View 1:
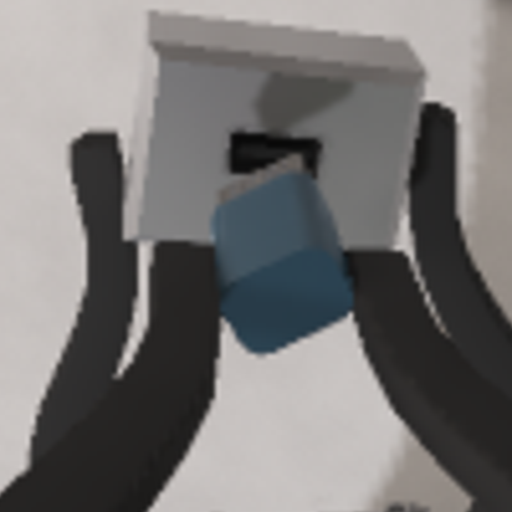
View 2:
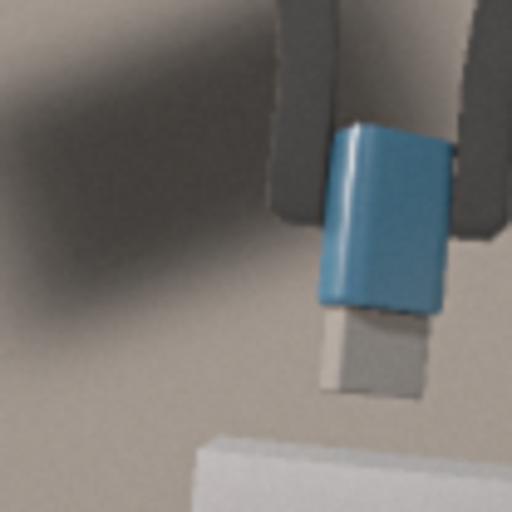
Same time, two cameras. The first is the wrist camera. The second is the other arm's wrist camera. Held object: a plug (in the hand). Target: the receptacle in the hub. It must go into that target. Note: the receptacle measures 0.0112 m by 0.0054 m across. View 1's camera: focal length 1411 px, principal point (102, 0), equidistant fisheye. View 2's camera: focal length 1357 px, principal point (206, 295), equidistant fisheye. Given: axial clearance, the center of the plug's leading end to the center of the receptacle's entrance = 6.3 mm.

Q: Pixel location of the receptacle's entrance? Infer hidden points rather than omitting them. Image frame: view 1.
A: (274, 156)
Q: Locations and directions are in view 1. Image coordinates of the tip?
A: (265, 188)
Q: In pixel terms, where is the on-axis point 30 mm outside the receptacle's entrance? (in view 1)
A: (299, 257)
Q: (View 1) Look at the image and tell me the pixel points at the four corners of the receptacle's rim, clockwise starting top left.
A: (231, 130), (323, 140), (316, 181), (225, 172)
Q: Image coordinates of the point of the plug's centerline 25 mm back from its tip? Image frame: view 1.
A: (283, 286)
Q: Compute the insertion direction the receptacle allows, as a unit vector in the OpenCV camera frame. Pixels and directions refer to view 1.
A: [0.03, -0.24, 0.97]
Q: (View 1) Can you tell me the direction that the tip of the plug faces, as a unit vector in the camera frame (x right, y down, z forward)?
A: [0.03, -0.27, 0.96]
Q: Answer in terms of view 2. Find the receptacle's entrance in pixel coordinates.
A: (378, 454)
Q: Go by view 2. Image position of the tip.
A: (371, 395)
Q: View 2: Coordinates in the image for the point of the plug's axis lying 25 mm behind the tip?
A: (392, 170)
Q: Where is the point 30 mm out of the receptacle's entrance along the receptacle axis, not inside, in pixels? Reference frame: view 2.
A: (405, 187)
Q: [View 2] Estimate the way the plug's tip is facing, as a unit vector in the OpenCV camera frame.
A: [-0.10, 0.99, -0.08]
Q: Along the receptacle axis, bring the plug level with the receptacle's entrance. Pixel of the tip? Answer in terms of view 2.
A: (365, 452)
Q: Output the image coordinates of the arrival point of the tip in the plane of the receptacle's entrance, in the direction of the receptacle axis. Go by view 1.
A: (261, 169)
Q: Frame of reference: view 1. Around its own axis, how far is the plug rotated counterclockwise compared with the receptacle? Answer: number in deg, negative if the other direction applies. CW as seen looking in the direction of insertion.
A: 35
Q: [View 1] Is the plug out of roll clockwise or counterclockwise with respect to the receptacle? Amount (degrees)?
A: Counterclockwise, 35 deg
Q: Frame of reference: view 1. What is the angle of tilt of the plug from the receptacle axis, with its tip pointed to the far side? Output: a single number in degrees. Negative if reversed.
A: -2
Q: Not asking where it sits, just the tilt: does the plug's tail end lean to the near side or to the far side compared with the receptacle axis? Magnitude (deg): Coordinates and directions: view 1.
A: Far side, 2 deg
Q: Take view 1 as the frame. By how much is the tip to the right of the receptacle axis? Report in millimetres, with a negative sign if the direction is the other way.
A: -1.9
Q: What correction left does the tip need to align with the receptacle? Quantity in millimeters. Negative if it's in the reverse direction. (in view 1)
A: -1.9
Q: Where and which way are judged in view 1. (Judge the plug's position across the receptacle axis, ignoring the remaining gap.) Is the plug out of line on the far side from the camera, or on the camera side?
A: On the far side from the camera, 1.3 mm.
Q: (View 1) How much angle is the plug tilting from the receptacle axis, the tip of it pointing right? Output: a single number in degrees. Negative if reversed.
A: 1
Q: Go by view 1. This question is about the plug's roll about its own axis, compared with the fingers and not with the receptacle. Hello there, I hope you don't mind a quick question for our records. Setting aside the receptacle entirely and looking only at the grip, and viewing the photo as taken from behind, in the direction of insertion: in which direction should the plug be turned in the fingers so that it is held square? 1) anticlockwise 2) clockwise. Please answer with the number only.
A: 2
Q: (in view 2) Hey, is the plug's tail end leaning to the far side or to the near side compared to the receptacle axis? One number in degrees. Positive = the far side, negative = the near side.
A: -2
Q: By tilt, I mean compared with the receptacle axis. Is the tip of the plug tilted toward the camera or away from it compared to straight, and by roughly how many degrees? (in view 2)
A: Away from the camera, 2°
